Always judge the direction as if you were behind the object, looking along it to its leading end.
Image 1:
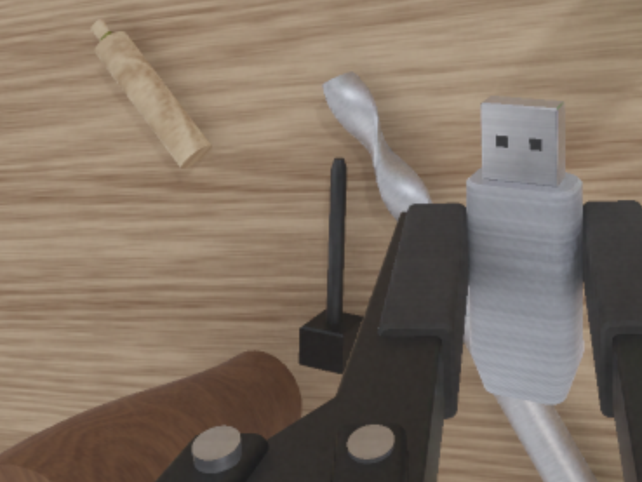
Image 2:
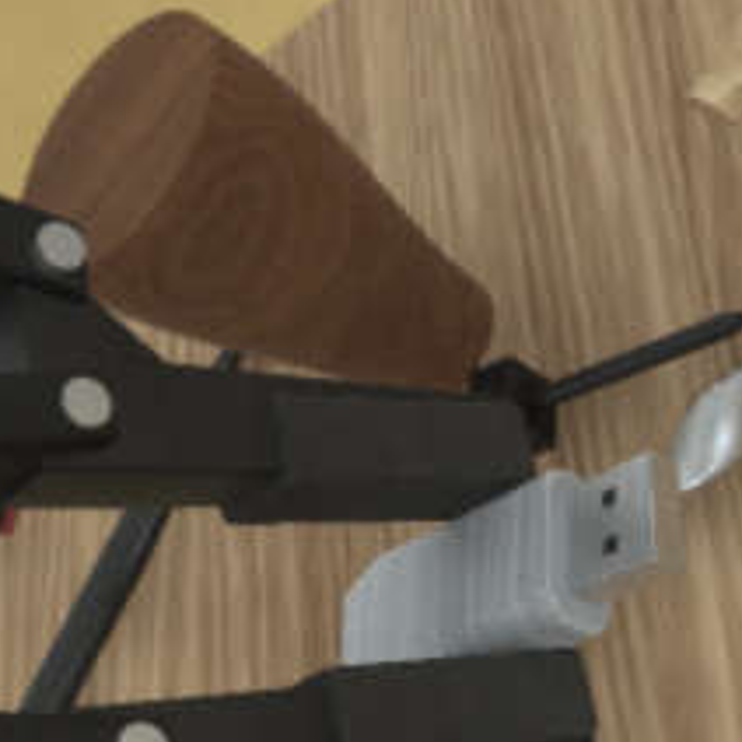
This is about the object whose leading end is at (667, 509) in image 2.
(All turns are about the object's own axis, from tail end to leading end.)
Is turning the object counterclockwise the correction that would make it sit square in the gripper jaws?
no
